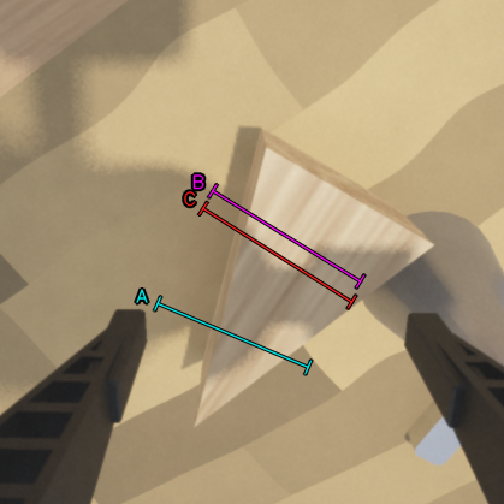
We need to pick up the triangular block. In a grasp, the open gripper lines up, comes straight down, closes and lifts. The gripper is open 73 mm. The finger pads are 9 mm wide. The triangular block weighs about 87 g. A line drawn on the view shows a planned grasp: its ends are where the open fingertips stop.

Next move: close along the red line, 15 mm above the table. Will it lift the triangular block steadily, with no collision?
Yes.
